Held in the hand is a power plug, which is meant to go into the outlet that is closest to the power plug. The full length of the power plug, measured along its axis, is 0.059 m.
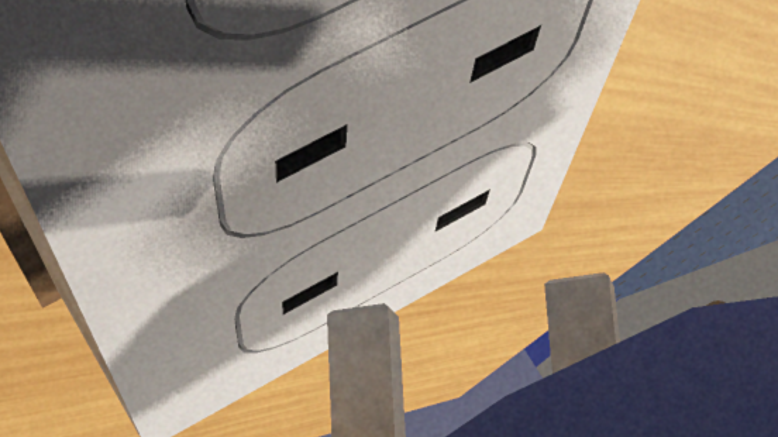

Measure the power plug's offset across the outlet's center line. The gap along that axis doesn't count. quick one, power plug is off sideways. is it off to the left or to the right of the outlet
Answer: to the left
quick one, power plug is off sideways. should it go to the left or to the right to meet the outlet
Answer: to the right
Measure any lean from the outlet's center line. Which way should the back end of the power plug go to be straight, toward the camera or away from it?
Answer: Away from the camera, by 9°.
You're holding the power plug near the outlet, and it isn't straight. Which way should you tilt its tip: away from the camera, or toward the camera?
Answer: toward
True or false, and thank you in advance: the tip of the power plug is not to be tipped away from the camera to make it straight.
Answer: True
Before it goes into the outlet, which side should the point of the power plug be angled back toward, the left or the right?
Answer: It should be angled back toward the left.
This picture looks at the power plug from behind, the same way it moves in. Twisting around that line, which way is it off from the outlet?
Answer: Counterclockwise.
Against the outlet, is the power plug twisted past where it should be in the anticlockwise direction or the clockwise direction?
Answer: anticlockwise
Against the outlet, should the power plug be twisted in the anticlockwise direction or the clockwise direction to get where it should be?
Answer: clockwise
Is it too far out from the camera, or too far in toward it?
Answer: Too far out from the camera, 6.9 mm.
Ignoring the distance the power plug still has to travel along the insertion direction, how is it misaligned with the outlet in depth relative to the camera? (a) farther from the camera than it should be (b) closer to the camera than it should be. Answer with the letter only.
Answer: a
